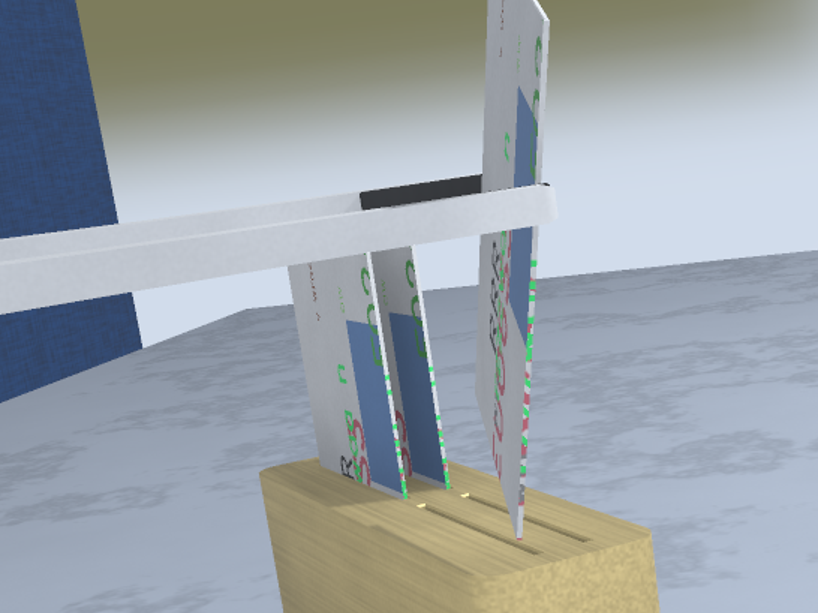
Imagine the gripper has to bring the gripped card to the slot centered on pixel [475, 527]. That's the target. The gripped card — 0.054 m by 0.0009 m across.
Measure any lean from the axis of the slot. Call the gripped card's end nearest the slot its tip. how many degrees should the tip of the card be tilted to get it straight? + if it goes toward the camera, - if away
+18°

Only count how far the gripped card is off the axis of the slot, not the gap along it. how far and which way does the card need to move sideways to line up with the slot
5.6 mm left

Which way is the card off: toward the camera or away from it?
Toward the camera, 13.8 mm.

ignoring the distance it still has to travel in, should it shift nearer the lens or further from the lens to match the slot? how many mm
further from the lens, 13.8 mm

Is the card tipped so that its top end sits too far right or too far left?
right

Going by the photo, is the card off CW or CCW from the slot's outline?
It's off 18° CW.

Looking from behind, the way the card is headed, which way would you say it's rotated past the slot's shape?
Clockwise.

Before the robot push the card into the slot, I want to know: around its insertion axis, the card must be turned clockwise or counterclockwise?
Counterclockwise
